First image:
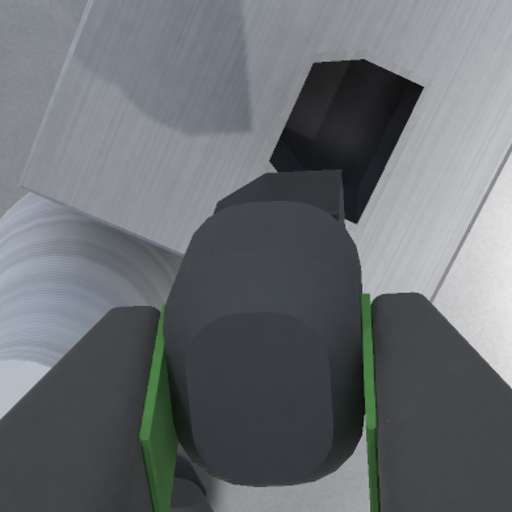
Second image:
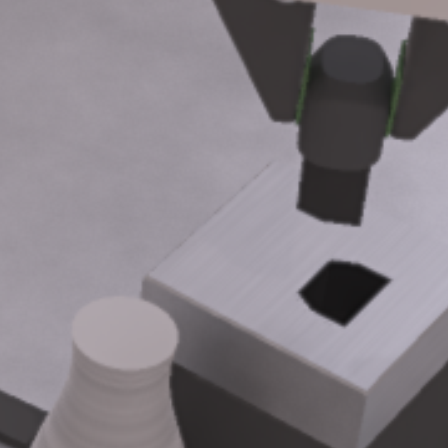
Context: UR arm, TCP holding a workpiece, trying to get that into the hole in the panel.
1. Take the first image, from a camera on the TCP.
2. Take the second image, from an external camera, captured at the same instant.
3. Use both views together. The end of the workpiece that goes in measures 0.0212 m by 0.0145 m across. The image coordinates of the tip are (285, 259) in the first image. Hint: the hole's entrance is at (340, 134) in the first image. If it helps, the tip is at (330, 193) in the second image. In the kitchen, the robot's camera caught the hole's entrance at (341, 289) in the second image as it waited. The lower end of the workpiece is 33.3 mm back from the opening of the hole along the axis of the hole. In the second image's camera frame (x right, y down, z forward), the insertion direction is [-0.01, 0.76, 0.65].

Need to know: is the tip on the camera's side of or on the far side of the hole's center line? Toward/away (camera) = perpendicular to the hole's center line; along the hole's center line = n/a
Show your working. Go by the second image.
The second image: tip at (330, 193), hole at (341, 289)
The first image: tip at (285, 259), hole at (340, 134)
Let g be the gap along the axis, d the offset away from the second image's camera, and s the offset to the right in the second image
s ≈ -6.3 mm
In the second image it looks 20.9 mm out along the axis: 0.75 g + 0.66 d = 20.9
In the first image it looks 14.6 mm out along the axis: 0.26 g - 0.97 d - 0.03 s = 14.6
Solving: g = 33.1 mm, d = -6.0 mm
Answer: camera's side

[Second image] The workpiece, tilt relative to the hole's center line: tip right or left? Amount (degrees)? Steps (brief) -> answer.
Tip at (330, 193)
30 mm back along its center line: (348, 88)
If it were straight, that would be at (349, 89)
The difference has a component of 1.9 px left
At about 4.65 px/mm, that's 1.9 / 4.65 = 0.4 mm
Its back end leans asin(0.4 / 30) = 1° that way, so its tip points right
Answer: right, 1 degree

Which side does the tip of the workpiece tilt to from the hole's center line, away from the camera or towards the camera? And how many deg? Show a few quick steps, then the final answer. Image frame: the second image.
Tip at (330, 193)
30 mm back along its center line: (348, 88)
If it were straight, that would be at (349, 89)
The difference has a component of 0.7 px away from the camera
At about 2.78 px/mm, that's 0.7 / 2.78 = 0.3 mm
Its back end leans asin(0.3 / 30) = 1° that way, so its tip points towards the camera
Answer: towards, 1 degree

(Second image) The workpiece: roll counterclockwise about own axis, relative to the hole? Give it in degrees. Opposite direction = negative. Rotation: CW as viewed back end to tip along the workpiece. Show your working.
Across its tip, its midline runs from (298, 189) to (363, 197)
Matched to the hole, that would run from (303, 180) to (358, 206)
So it's rolled about 28° counterclockwise
Answer: +28
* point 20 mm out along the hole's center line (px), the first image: (339, 176)
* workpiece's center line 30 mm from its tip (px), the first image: (266, 363)
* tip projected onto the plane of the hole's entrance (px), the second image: (311, 301)
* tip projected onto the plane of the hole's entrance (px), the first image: (295, 177)

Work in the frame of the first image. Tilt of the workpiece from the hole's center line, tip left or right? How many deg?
right, 1 degree
